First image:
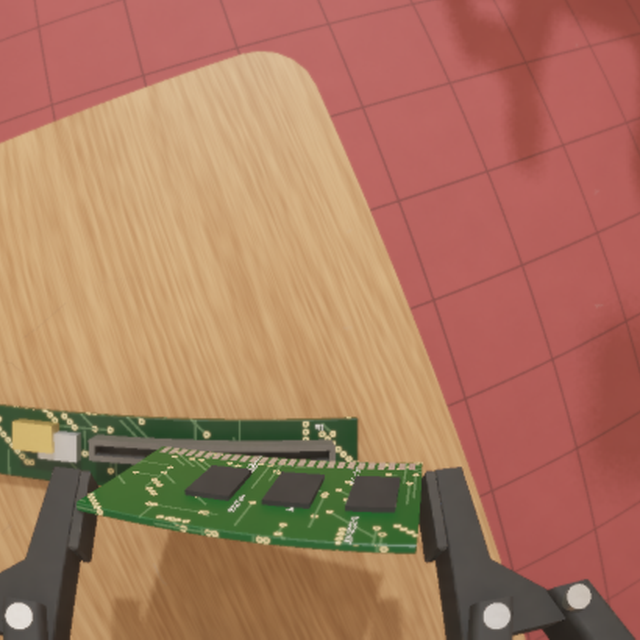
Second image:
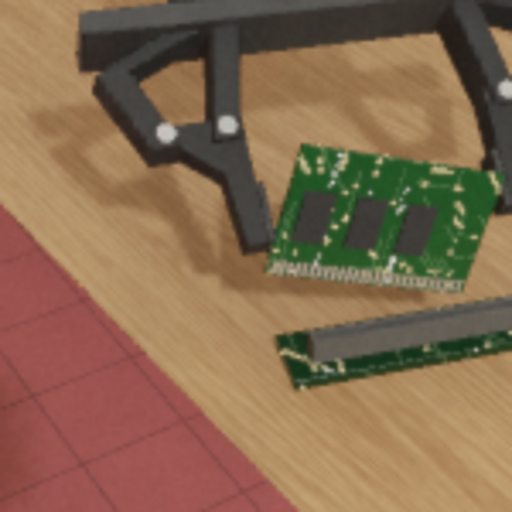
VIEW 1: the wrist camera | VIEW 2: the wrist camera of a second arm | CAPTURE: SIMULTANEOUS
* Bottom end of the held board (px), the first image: (286, 461)
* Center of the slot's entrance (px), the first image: (210, 456)
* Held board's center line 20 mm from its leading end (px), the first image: (257, 499)
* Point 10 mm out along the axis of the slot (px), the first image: (206, 466)
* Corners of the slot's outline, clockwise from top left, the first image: (94, 445), (329, 450), (329, 461), (94, 455)
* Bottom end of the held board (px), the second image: (365, 283)
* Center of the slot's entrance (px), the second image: (417, 319)
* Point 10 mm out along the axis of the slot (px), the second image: (421, 290)
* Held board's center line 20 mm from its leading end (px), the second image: (388, 212)
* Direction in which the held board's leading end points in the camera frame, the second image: [-0.26, 0.87, 0.41]
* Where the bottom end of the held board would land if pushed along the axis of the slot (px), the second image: (361, 336)
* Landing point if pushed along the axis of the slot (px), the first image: (282, 445)
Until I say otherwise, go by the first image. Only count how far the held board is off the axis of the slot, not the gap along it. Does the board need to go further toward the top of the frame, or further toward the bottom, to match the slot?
Further toward the bottom
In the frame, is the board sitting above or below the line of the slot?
Above
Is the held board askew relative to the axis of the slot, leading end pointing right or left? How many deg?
17 degrees right
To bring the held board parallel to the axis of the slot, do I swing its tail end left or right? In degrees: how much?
17 degrees right
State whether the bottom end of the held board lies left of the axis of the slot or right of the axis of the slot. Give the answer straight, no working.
Right
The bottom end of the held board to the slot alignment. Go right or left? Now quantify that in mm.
17 mm left
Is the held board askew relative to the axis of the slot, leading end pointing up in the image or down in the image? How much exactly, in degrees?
8 degrees up
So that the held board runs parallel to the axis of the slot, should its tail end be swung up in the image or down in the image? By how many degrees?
8 degrees up
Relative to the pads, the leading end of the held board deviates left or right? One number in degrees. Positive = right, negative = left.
17
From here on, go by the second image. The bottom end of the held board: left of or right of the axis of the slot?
Left
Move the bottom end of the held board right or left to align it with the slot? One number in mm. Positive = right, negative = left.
14
